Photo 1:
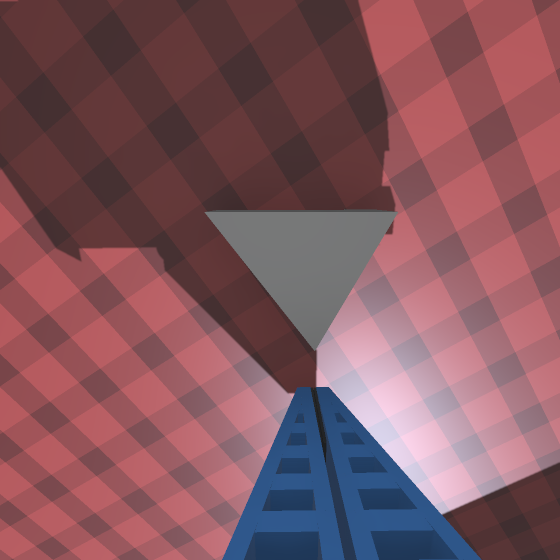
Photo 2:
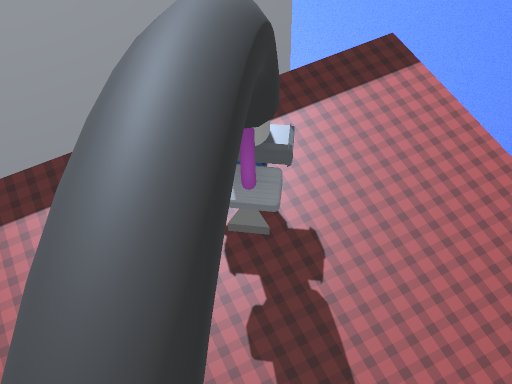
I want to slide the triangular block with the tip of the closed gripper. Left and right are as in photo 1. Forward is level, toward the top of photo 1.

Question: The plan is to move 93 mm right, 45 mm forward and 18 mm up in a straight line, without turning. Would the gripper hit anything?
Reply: No
